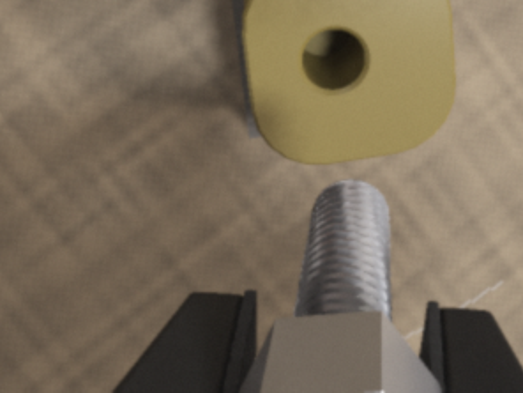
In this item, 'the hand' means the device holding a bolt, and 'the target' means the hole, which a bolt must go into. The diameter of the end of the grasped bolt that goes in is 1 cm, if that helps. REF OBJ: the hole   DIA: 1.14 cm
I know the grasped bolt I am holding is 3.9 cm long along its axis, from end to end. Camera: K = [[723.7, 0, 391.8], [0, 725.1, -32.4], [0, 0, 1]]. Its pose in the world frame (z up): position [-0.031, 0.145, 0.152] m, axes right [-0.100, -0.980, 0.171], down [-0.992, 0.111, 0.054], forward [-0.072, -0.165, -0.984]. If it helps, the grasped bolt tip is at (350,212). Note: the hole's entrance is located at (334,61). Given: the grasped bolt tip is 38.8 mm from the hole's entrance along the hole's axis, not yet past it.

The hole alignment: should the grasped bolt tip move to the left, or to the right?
right
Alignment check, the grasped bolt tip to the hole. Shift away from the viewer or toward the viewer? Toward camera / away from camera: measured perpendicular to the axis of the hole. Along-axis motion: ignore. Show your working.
Tip at (350,212), hole at (334,61)
Gap along the axis ≈ 38.8 mm
Pushed straight in, it lands at (322,99)
Its miss has a component of 33.9 px away from the viewer
Scale that way ≈ 5.3 px/mm
Offset = 33.9 / 5.3 = 6.4 mm
So: toward
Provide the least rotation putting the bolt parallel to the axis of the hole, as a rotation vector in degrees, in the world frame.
[9, -1, 1]
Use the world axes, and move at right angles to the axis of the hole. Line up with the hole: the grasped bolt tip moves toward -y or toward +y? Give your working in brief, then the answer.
Move to the right ≈ 3.9 mm, along [0.17, -0.99, 0.02]
Move away from the viewer ≈ -6.4 mm, along [-0.98, -0.17, -0.14]
y: 3.9 × -0.99 + -6.4 × -0.17 = -2.8 mm
So: -y
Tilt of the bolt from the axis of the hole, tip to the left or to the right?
right
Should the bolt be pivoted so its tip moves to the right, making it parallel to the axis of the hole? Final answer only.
no
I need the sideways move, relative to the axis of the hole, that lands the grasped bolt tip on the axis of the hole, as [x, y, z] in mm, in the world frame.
[6.9, -2.7, 1.0]
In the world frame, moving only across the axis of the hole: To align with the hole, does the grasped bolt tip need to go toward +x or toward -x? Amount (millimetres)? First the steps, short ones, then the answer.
Move to the right ≈ 3.9 mm, along [0.17, -0.99, 0.02]
Move away from the viewer ≈ -6.4 mm, along [-0.98, -0.17, -0.14]
x: 3.9 × 0.17 + -6.4 × -0.98 = 6.9 mm
So: 6.9 mm +x
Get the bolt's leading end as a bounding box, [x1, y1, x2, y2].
[312, 178, 388, 246]
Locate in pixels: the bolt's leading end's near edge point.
(340,179)
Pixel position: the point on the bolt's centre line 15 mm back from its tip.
(344,287)
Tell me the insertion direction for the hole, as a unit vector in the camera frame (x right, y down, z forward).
[-0.18, -0.19, 0.96]
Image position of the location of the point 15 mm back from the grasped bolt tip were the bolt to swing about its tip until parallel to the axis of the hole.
(368,285)
